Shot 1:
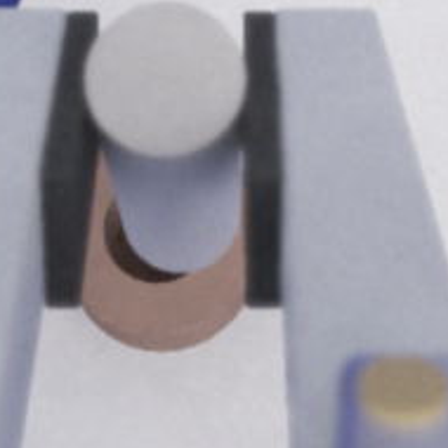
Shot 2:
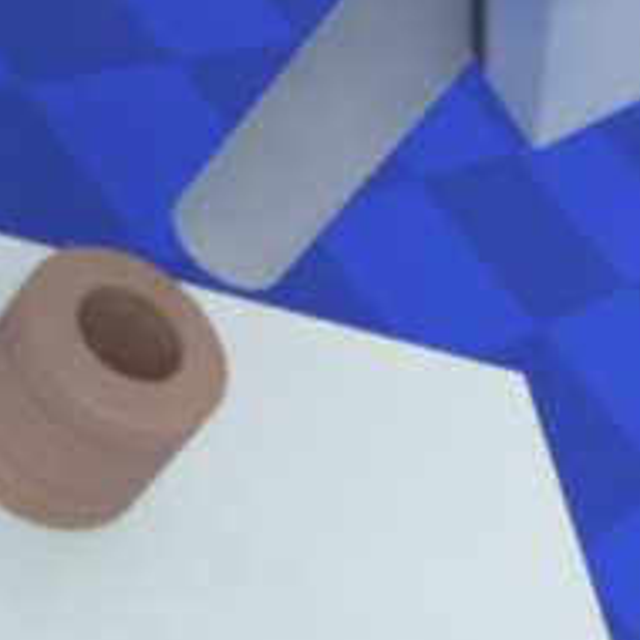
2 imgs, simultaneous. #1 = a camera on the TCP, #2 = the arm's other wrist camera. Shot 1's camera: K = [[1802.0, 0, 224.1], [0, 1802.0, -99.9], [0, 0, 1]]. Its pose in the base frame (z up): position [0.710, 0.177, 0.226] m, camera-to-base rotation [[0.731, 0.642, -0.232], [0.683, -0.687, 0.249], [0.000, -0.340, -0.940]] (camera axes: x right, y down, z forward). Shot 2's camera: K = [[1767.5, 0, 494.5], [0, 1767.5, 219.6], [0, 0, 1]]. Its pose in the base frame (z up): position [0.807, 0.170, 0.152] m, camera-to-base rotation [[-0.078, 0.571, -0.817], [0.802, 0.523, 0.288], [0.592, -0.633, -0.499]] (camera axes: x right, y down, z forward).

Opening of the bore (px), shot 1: (157, 228)
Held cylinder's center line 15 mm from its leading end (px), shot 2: (327, 122)
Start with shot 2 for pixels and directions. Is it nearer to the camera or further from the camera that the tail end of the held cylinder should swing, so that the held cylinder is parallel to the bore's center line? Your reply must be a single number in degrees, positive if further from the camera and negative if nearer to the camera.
-1
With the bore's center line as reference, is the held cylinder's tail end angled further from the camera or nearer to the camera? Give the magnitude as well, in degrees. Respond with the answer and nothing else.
1° further
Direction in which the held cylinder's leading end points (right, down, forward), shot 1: [0.00, 0.36, 0.93]
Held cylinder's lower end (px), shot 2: (228, 239)
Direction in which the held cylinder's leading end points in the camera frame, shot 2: [-0.60, 0.63, 0.49]
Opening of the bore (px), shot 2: (131, 333)
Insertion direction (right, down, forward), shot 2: [-0.59, 0.63, 0.50]
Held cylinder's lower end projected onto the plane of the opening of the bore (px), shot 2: (130, 359)
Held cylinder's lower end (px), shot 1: (181, 213)
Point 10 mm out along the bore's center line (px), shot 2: (186, 265)
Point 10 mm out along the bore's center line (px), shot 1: (153, 210)
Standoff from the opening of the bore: 17 mm
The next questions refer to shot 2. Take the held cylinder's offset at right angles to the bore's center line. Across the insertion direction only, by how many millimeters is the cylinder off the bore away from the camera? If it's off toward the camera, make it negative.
-3 mm
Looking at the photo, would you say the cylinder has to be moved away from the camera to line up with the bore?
Yes
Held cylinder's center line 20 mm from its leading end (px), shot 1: (175, 165)
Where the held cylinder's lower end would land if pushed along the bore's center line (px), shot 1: (184, 243)
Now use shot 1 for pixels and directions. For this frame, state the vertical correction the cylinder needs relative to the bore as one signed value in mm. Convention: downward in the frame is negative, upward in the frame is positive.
+2 mm
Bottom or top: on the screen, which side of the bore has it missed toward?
bottom
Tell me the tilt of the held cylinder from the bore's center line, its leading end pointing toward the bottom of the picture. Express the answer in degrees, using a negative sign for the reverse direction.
1
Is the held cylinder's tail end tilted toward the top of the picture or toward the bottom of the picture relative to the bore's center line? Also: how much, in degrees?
1° up
